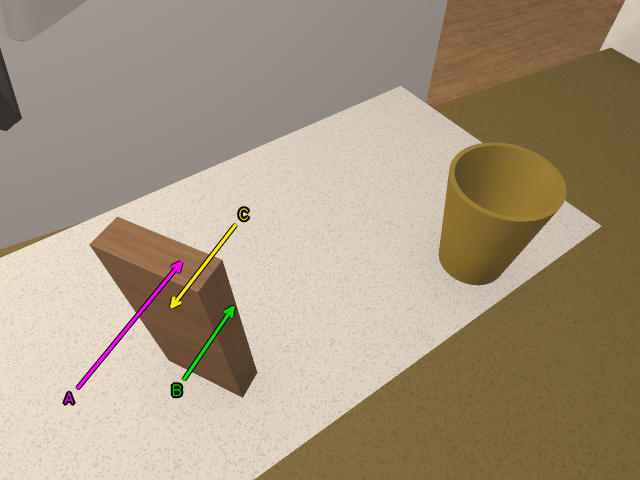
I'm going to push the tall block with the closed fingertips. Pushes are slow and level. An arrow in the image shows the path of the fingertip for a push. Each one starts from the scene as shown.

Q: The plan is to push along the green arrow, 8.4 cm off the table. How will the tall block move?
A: It starts to tip over.

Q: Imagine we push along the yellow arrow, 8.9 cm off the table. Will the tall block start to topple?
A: Yes.

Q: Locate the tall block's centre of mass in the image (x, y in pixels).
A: (189, 321)
